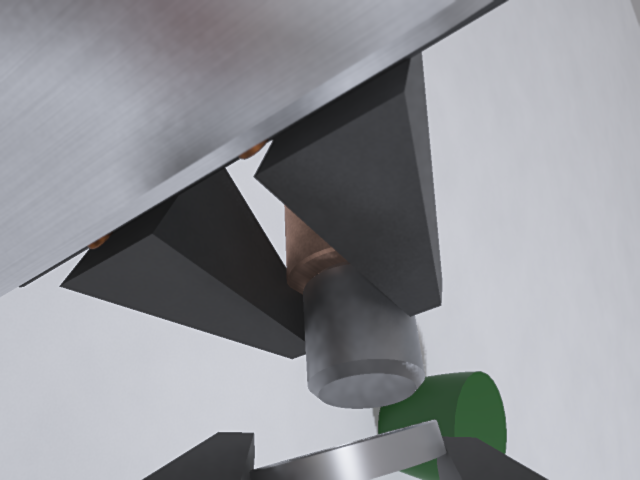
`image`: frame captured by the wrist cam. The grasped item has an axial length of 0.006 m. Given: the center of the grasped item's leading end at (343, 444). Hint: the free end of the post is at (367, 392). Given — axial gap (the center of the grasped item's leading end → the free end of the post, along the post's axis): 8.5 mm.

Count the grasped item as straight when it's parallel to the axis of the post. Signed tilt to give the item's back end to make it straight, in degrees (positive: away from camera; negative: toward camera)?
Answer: -16°
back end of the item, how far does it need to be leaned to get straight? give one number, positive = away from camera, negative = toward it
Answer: -16°
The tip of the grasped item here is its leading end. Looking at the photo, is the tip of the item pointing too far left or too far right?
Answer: It's pointing too far left.
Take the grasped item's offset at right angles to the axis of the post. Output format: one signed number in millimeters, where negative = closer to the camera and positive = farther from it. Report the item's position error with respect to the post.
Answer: 3.8
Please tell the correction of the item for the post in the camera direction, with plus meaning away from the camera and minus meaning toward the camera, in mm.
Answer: -3.8 mm
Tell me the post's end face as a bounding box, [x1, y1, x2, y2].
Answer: [318, 373, 415, 408]
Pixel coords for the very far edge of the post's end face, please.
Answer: (367, 408)
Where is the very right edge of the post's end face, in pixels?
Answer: (416, 388)
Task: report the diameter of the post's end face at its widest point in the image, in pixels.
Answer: 98 px
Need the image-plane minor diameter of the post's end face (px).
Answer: 34 px
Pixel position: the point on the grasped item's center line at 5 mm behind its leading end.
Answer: (350, 471)
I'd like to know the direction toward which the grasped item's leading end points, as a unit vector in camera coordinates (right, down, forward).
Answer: [-0.25, -0.91, 0.32]
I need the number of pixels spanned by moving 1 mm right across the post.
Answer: 5.2
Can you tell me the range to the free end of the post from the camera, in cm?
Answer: 12.3 cm
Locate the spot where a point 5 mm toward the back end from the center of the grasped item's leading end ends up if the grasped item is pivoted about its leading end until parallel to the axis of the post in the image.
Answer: (345, 471)
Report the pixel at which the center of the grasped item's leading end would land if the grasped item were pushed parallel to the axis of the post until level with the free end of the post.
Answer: (339, 401)
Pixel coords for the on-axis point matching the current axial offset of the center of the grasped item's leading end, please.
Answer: (371, 436)
